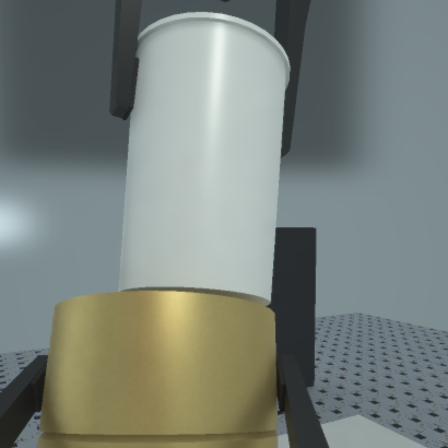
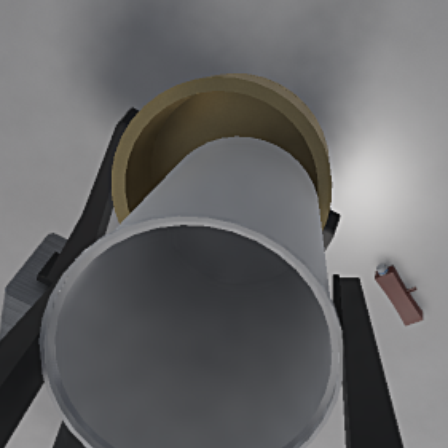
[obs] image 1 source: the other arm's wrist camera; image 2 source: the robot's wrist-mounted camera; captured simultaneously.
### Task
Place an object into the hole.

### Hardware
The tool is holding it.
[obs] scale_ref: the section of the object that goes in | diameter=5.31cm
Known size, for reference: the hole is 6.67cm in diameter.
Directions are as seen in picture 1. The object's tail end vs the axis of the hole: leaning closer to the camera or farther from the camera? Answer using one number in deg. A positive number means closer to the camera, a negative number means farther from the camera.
5
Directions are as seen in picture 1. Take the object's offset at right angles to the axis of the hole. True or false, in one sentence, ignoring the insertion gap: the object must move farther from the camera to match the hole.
True, it must move farther from the camera.
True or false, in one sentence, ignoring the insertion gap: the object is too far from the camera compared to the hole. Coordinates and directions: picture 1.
False, it is not too far from the camera.
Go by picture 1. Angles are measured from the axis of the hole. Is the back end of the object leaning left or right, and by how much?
Right, 2°
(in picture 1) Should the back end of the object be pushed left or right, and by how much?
Left, 2°
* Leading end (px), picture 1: (195, 299)
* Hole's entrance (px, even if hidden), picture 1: (168, 316)
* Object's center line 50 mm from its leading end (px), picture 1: (204, 168)
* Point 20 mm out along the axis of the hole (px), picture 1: (170, 263)
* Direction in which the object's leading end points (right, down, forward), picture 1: [-0.05, 0.98, -0.22]
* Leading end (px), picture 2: (240, 213)
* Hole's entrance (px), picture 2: (221, 187)
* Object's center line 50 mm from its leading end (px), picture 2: (220, 275)
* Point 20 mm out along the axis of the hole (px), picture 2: (212, 200)
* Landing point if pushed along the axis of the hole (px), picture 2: (242, 209)
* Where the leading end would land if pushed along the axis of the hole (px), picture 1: (194, 314)
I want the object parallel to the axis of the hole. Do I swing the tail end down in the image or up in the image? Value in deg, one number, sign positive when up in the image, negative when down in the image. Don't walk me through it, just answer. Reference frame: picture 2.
6
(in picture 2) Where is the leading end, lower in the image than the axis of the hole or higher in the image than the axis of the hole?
Lower
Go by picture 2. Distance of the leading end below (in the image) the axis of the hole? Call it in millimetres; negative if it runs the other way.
7.6
